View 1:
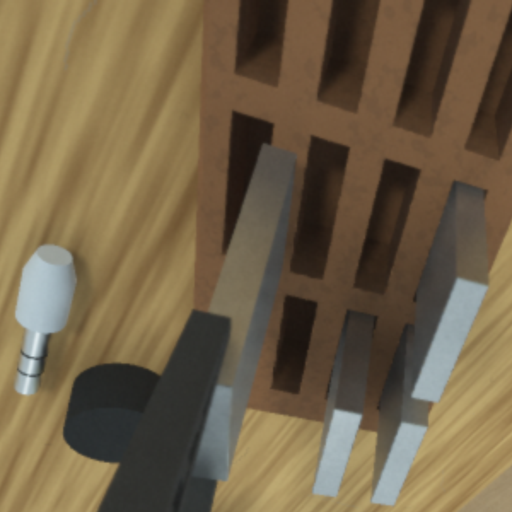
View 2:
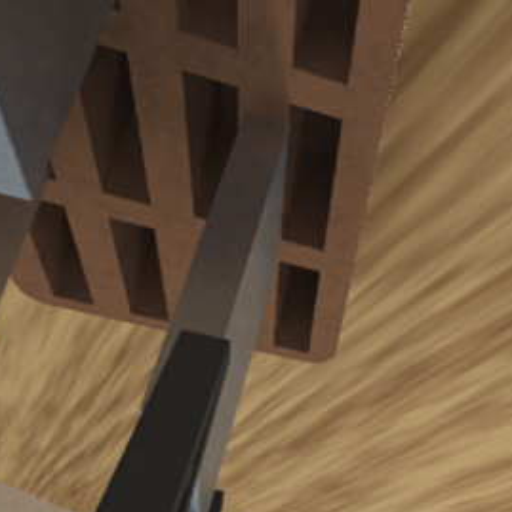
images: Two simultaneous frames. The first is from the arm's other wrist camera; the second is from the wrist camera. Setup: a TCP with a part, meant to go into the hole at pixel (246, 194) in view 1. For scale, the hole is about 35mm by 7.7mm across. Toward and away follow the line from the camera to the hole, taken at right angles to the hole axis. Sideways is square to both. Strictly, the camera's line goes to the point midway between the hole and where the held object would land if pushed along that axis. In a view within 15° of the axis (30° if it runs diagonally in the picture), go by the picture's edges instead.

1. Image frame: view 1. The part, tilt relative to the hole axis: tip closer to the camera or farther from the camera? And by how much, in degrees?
closer, 9.6°
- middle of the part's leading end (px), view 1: (273, 212)
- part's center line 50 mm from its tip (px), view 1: (215, 413)
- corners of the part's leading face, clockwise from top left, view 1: (263, 142), (297, 152), (282, 269), (253, 262)
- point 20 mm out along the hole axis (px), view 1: (224, 249)
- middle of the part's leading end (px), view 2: (261, 200)
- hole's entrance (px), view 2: (308, 186)
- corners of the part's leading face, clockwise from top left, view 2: (245, 110), (289, 123), (274, 274), (238, 265)
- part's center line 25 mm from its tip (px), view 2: (226, 315)
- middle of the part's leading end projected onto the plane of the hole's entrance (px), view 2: (268, 177)
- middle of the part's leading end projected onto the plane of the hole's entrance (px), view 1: (277, 200)
